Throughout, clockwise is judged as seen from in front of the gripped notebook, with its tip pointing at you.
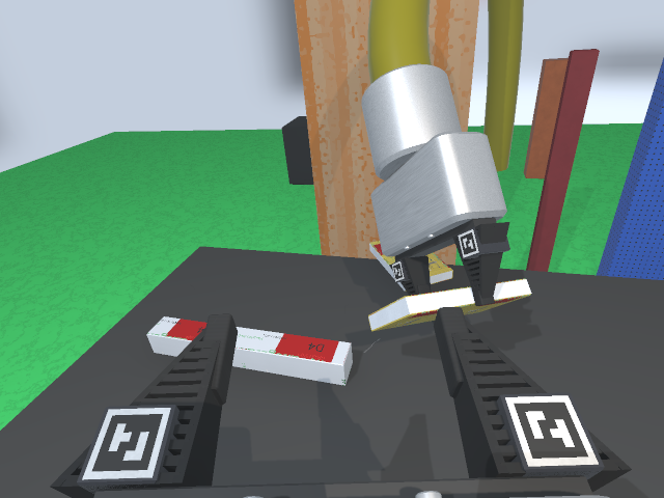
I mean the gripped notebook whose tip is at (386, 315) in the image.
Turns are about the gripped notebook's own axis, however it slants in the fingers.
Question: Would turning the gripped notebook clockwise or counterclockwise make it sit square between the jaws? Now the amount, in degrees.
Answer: Clockwise, 7 degrees
